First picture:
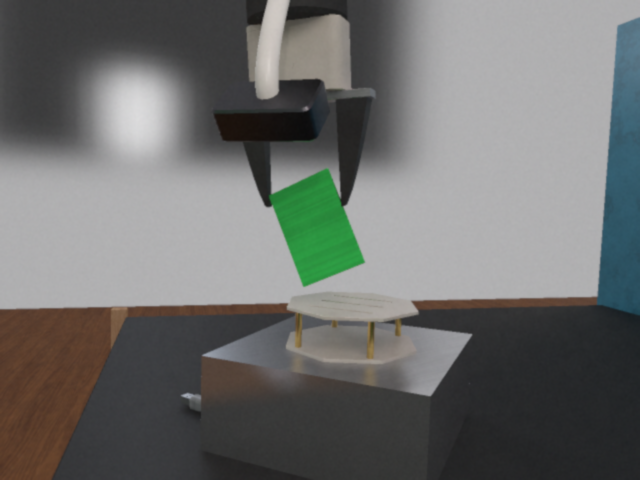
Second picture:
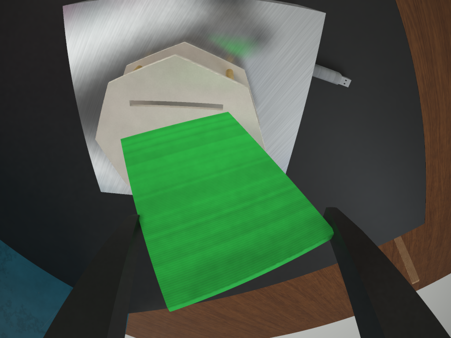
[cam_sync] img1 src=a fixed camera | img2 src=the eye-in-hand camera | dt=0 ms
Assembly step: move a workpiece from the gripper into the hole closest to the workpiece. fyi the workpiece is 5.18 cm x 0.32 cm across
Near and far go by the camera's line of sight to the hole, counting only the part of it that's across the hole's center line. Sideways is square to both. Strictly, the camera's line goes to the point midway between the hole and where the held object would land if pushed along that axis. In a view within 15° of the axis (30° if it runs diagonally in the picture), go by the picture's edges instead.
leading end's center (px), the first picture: [333, 275]
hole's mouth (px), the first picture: [339, 309]
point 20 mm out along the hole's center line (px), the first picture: [340, 283]
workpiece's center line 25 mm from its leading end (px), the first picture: [321, 244]
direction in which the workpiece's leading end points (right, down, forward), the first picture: [0.36, 0.93, -0.10]
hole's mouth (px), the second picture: [175, 104]
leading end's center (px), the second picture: [176, 126]
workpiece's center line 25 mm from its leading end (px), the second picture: [194, 158]
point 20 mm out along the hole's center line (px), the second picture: [168, 122]
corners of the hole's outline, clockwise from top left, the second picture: [129, 100], [223, 104], [222, 110], [129, 106]
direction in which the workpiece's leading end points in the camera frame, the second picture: [-0.42, -0.61, 0.67]
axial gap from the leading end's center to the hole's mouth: 2.56 cm
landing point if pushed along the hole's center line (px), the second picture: [184, 102]
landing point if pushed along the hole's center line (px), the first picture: [332, 308]
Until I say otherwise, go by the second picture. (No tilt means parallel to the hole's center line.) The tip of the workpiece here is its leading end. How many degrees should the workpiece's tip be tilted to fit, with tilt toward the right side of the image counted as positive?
24°
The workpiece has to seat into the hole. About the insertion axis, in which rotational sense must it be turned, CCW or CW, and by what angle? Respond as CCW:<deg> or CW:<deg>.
CW:5
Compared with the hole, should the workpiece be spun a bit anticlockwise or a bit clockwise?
clockwise
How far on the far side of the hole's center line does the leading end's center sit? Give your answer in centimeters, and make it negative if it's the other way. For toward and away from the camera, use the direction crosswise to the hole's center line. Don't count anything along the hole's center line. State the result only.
-0.30
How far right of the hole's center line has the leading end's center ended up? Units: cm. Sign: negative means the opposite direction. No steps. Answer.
0.43
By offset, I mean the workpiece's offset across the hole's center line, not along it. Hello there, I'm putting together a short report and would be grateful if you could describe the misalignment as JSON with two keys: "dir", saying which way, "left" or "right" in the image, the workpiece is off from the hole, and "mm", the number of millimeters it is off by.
{"dir": "right", "mm": 4.3}
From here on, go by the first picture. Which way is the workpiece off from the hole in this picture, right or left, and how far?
Left, 5.3 mm
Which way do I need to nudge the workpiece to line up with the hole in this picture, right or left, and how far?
Right, 5.3 mm
